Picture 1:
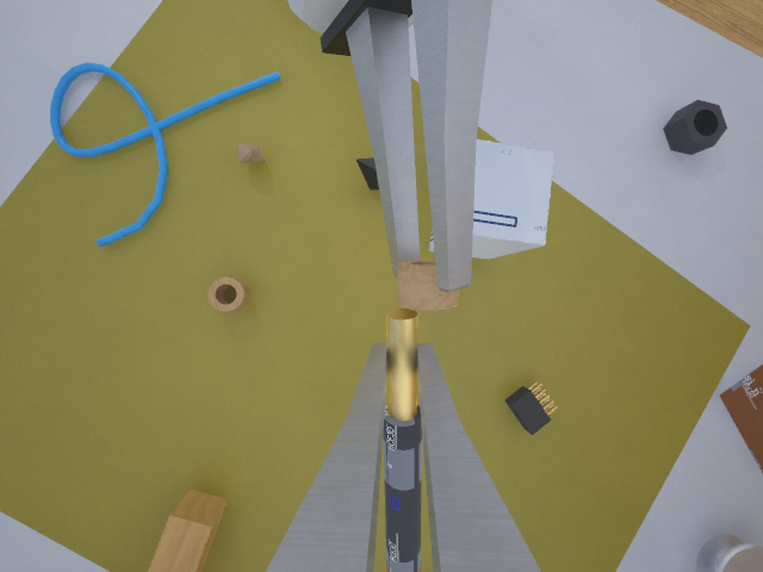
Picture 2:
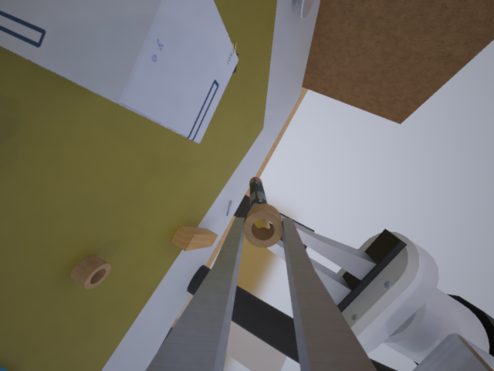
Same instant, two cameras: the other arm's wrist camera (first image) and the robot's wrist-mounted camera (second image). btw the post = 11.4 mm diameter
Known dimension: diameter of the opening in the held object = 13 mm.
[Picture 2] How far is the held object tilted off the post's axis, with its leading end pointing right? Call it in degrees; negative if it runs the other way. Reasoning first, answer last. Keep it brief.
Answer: Leading end at (263, 220)
10 mm back along its center line: (263, 226)
If it were straight, that would be at (265, 227)
The difference has a component of 1.6 px left
At about 1.69 px/mm, that's 1.6 / 1.69 = 0.9 mm
Its rear end leans asin(0.9 / 10) = 5° that way, so its leading end points right
=> 5
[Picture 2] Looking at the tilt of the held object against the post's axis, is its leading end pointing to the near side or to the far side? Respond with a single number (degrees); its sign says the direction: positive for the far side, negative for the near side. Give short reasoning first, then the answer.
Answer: Leading end at (263, 220)
10 mm back along its center line: (263, 226)
If it were straight, that would be at (265, 227)
The difference has a component of 1.2 px to the near side
At about 1.55 px/mm, that's 1.2 / 1.55 = 0.8 mm
Its rear end leans asin(0.8 / 10) = 5° that way, so its leading end points to the far side
=> 5
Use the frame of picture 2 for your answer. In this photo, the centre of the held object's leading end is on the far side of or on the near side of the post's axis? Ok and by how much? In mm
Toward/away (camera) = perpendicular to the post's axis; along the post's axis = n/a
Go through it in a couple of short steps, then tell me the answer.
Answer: Picture 2: leading end at (263, 220), post at (262, 235)
Picture 1: leading end at (427, 304), post at (401, 313)
Let g be the gap along the axis, d the offset away from picture 2's camera, and s the offset to the right in picture 2
s ≈ 2.0 mm
In picture 2 it looks -9.1 mm out along the axis: 0.48 g + 0.88 d - 0.01 s = -9.1
In picture 1 it looks 3.6 mm out along the axis: 0.93 g - 0.25 d - 0.28 s = 3.6
Solving: g = 1.5 mm, d = -11.1 mm
=> near side, 11.1 mm
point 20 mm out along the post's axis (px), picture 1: (401, 259)
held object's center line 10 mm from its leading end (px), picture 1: (427, 277)
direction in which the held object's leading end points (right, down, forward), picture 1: [0.02, 0.98, 0.17]
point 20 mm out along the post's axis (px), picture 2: (265, 252)
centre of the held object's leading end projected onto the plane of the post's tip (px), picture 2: (263, 219)
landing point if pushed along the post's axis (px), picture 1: (427, 307)
